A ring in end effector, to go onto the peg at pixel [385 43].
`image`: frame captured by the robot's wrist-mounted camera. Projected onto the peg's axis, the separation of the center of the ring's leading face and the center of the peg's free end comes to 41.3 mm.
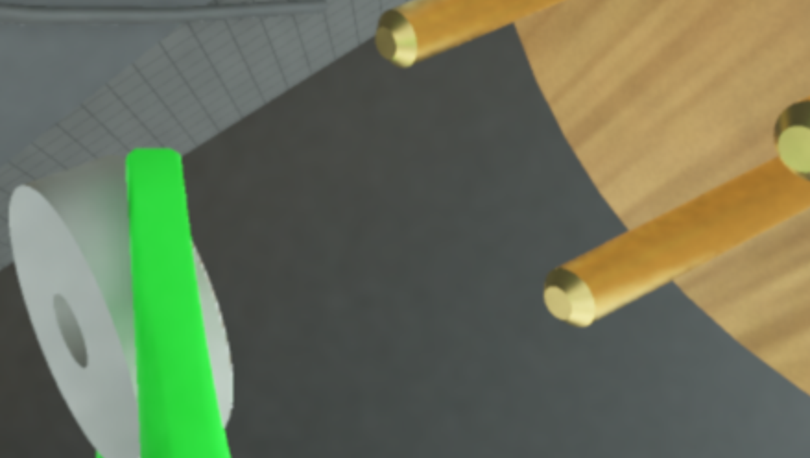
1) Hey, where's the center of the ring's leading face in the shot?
(156, 296)
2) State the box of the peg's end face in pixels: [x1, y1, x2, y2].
[375, 27, 396, 59]
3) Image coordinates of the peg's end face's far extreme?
(377, 48)
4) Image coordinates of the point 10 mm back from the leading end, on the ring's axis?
(73, 329)
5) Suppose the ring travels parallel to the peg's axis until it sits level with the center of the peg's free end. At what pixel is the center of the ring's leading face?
(459, 158)
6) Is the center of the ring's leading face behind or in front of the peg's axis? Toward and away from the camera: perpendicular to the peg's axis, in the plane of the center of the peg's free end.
in front
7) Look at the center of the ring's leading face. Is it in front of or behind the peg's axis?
in front
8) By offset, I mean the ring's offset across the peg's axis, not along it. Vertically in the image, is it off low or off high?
Low
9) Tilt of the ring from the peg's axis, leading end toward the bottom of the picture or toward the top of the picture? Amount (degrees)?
3.1° down
